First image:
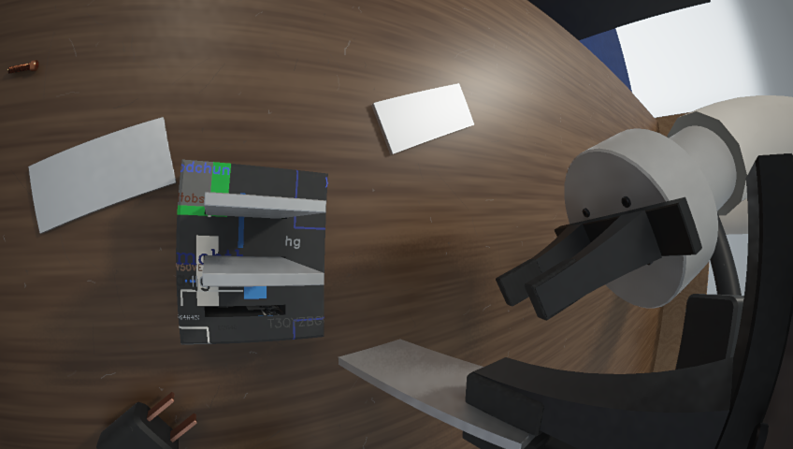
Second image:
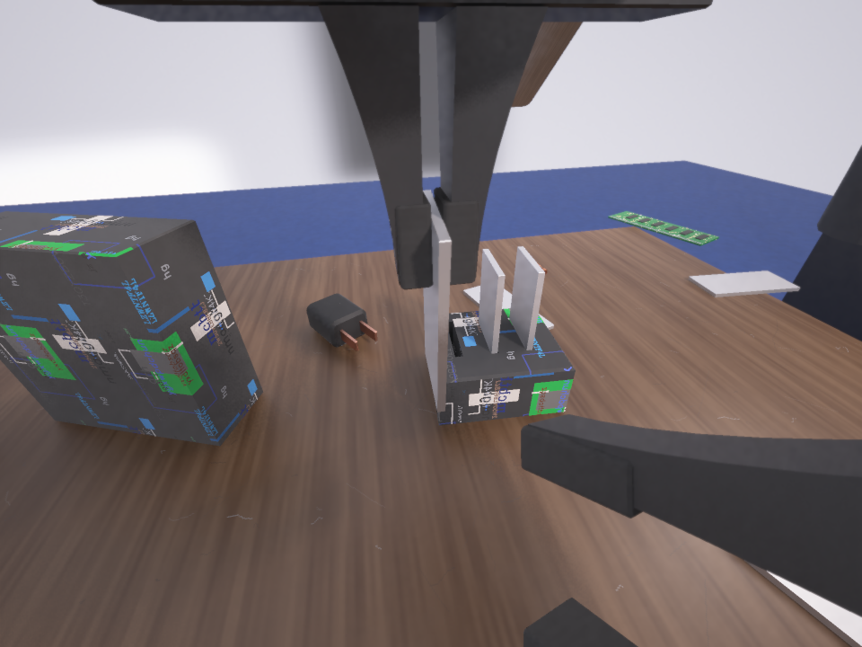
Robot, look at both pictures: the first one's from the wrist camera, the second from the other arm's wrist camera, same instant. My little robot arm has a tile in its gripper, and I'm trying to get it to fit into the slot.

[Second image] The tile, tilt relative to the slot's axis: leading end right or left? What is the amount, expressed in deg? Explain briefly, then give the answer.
Leading end at [434, 380]
50 mm back along its center line: [434, 260]
If it were straight, that would be at [430, 247]
The difference has a component of 4.4 px right
At about 3.72 px/mm, that's 4.4 / 3.72 = 1.2 mm
Its tail end leans asin(1.2 / 50) = 1° that way, so its leading end points left
=> 1° left

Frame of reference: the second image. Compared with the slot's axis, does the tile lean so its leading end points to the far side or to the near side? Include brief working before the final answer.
If it were straight, the tile would be seen about 46° from end-on
It's seen about 38° from end-on
Its tail end leans 46 - 38 = 8° to the near side, so its leading end points to the far side
=> Far side

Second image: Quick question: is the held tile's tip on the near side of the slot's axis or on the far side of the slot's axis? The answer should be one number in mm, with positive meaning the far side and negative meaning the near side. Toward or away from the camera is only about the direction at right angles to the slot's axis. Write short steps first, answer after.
The second image: leading end at [434, 380], slot at [454, 338]
The first image: leading end at [371, 351], slot at [245, 311]
Let g be the gap along the axis, d the offset away from the second image's camera, and s the offset to the right in the second image
s ≈ -8.0 mm
In the second image it looks -15.0 mm out along the axis: 0.8 g + 0.6 d + 0.02 s = -15.0
In the first image it looks 30.4 mm across the axis (right is positive): -0.84 d + 0.54 s = 30.4
Solving: g = 12.5 mm, d = -41.3 mm
=> -41.3

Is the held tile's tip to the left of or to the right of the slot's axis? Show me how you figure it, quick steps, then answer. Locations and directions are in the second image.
Leading end at [434, 380], slot at [454, 338]
Gap along the axis ≈ 12.4 mm
Pushed straight in, it lands at [435, 404]
Its miss has a component of 19.0 px left
Scale that way ≈ 2.38 px/mm
Offset = 19.0 / 2.38 = 8.0 mm
=> Left

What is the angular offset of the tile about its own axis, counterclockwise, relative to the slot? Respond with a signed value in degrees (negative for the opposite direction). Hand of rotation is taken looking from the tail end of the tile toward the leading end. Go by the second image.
+3

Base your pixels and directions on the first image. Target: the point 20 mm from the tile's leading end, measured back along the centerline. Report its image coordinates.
[412, 369]

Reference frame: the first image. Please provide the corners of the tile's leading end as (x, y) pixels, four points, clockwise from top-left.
[337, 356], [399, 338], [399, 345], [338, 364]

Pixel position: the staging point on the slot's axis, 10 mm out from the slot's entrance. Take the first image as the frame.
[249, 319]

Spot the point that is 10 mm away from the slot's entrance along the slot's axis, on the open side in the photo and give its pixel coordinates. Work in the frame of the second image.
[454, 320]

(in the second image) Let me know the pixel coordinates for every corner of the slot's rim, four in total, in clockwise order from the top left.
[446, 322], [453, 321], [463, 356], [455, 357]

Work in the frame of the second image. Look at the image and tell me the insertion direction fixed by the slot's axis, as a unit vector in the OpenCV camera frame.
[0.02, 0.83, 0.55]

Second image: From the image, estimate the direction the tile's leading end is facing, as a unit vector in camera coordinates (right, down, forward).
[0.00, 0.74, 0.67]

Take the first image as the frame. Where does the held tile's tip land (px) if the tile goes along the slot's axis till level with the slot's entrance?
[355, 340]

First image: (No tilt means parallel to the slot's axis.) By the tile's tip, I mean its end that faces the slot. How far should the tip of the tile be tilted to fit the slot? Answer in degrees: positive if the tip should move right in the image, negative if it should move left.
+9°
